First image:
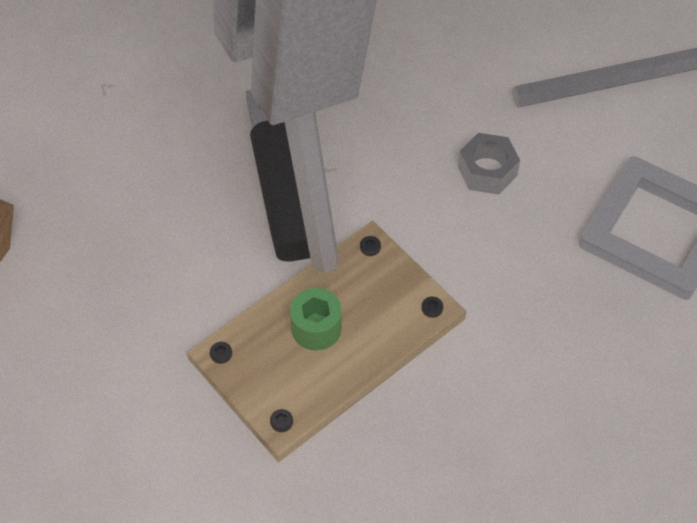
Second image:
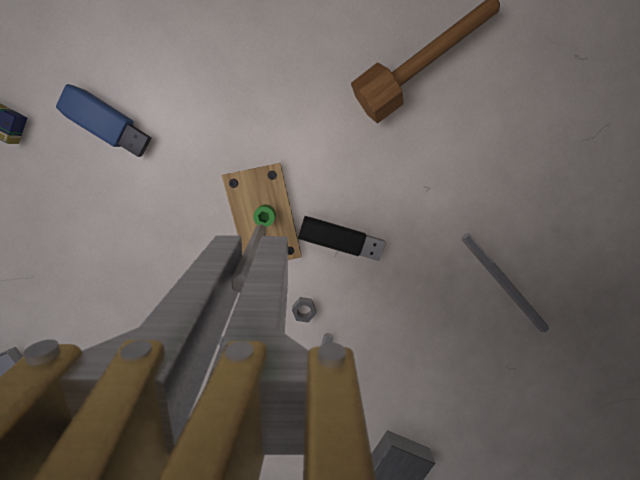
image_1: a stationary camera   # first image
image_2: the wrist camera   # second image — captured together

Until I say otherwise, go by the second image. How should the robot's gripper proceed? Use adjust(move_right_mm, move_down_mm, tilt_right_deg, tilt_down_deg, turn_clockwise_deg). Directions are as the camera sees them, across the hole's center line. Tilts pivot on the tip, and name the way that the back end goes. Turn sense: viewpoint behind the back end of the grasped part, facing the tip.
adjust(-0.8, -3.1, -5, 3, -13)
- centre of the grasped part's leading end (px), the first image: x=325, y=262
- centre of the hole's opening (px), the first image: x=315, y=309
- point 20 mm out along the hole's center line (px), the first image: x=313, y=261
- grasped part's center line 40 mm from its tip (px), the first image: x=303, y=137
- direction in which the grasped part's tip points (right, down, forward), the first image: [0.08, 0.57, 0.82]
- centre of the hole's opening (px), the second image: x=263, y=217
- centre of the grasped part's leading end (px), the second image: x=261, y=229
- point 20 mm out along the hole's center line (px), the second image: x=258, y=225
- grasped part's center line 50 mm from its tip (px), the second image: x=252, y=254
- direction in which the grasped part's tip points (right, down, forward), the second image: [-0.10, -0.20, 0.97]
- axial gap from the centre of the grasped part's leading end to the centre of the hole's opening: 16.0 mm
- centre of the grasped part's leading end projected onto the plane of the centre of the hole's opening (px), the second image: x=265, y=222
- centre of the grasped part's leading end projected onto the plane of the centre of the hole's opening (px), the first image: x=326, y=301

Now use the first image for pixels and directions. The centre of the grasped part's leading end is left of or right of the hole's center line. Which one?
right

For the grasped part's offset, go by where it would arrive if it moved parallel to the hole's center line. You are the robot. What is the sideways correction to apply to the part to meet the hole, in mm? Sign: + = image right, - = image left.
-2.4 mm
